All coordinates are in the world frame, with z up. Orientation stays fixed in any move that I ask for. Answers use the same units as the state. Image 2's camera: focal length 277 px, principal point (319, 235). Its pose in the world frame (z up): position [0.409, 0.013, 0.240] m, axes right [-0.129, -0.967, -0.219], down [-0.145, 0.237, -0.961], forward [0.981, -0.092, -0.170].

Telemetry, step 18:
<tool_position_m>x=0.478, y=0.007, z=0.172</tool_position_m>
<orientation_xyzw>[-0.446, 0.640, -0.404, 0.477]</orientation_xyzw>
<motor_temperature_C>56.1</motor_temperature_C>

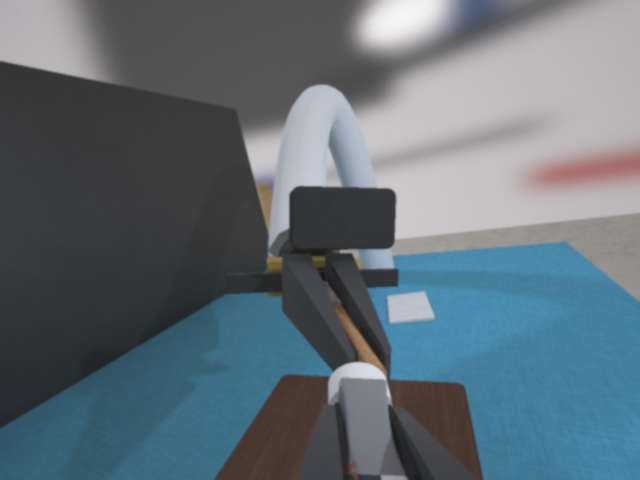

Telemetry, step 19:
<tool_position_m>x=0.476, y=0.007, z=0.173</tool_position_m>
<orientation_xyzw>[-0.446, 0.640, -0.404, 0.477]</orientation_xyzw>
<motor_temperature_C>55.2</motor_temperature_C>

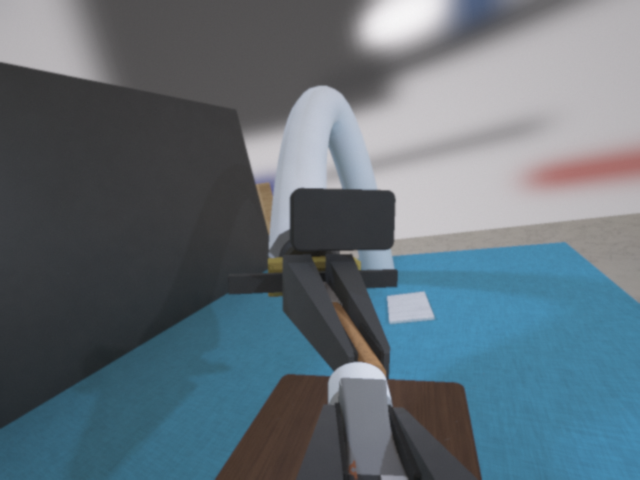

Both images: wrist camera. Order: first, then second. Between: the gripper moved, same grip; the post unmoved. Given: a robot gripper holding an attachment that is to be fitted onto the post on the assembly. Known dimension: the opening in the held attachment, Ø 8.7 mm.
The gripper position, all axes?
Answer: x=0.476, y=0.007, z=0.173
